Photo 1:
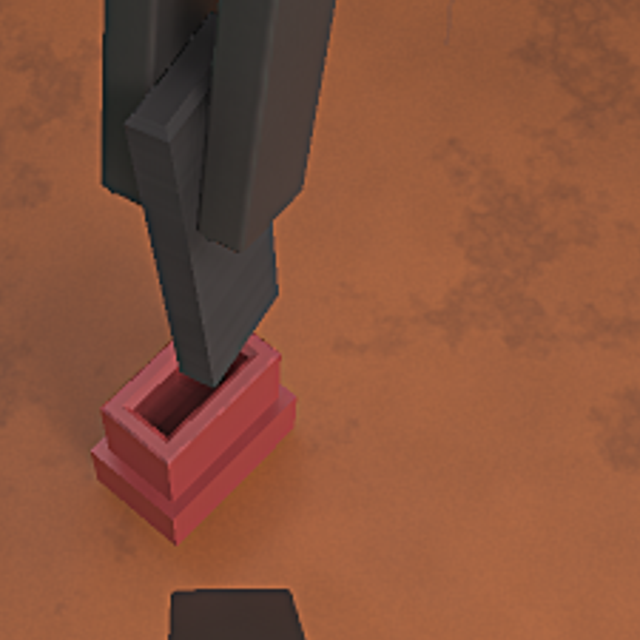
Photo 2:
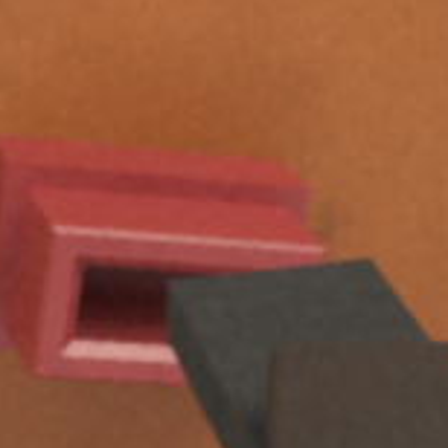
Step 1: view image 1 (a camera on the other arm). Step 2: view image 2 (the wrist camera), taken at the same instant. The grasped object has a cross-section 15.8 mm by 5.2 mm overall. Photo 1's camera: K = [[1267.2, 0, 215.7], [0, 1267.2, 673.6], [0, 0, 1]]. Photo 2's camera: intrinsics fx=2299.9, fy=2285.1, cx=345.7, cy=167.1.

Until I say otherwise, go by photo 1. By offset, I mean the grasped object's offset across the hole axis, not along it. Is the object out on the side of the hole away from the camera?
No
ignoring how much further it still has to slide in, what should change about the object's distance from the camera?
make it farther
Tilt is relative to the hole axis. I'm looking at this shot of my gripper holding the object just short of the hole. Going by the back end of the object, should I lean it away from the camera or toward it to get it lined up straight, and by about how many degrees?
Toward the camera, 4°
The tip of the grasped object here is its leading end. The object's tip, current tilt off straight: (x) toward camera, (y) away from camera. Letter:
x
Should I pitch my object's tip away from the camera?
Yes.
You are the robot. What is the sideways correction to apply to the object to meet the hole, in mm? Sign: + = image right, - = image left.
-5.6 mm
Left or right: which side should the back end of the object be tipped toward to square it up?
Right
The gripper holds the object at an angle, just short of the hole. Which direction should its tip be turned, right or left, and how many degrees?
Left, 5 degrees
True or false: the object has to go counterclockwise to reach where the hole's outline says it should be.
False.
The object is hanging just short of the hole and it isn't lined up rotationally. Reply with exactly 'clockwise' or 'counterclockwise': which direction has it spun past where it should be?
counterclockwise
